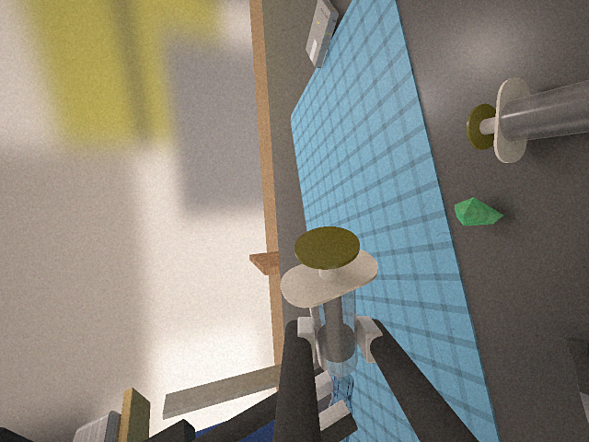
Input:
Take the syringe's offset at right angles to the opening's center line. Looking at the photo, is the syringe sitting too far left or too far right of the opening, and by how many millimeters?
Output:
Too far left, 2.5 mm
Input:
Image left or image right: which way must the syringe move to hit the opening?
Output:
Image right
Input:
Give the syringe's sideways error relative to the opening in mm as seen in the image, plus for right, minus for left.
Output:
-2.5 mm
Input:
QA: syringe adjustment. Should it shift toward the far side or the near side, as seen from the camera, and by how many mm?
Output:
Near side, 1.0 mm
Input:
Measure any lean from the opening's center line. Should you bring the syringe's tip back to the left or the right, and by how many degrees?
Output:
The left, 6°
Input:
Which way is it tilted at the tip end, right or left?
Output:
right
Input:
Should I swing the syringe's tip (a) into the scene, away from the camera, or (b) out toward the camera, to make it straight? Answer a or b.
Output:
b
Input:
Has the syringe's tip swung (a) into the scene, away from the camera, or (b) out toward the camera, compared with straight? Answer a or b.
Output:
a
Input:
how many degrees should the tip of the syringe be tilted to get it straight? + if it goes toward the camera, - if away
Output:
+4°
